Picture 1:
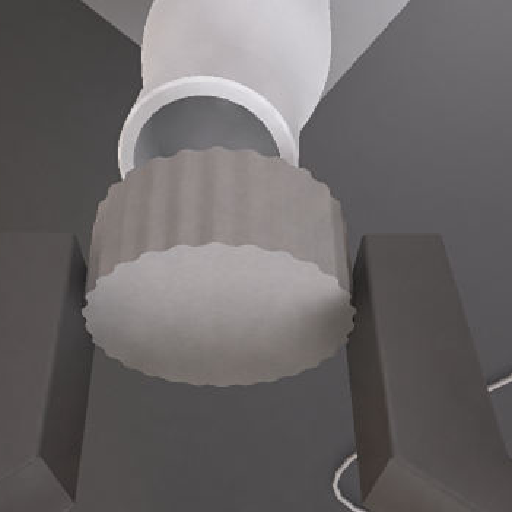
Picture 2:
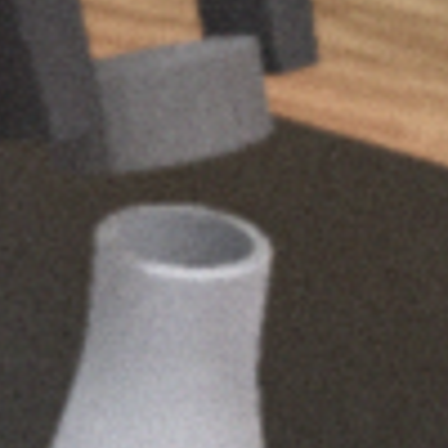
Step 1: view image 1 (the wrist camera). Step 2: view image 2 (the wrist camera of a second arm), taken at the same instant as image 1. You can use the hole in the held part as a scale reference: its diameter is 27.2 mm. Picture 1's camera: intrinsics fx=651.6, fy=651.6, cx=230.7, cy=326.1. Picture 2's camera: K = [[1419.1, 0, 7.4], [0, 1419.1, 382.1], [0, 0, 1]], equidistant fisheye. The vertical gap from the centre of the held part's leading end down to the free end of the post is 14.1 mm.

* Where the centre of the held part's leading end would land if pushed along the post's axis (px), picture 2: x=154, y=235
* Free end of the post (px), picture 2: x=184, y=237
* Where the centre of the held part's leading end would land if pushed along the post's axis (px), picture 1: x=230, y=187
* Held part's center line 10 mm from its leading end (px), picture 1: x=219, y=305
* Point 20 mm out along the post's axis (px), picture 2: x=197, y=111
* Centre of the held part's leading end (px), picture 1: x=220, y=240
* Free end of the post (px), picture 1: x=207, y=168
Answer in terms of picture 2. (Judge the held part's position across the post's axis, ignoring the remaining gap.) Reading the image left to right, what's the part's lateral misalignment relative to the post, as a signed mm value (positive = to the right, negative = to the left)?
-4 mm
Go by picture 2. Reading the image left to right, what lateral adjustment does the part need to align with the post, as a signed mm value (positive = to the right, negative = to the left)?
+4 mm
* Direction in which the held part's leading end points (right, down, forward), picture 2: [0.21, 0.93, 0.30]
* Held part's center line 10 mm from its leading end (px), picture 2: x=150, y=79
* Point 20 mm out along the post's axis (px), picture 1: x=186, y=246
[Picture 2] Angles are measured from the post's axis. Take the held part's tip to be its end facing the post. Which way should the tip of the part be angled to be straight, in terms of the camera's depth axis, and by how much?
Away from the camera, 10°
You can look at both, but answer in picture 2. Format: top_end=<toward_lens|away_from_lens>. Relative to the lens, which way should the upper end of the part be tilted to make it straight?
top_end=toward_lens
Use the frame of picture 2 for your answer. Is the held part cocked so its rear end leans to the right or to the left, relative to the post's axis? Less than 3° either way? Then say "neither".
Left
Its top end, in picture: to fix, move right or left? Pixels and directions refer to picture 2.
right
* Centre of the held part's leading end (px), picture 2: x=163, y=146
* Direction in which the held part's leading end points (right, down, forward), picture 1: [0.00, -0.86, 0.52]
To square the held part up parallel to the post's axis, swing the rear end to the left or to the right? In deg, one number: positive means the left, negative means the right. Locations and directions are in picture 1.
9
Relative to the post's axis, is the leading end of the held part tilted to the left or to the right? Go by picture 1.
Left
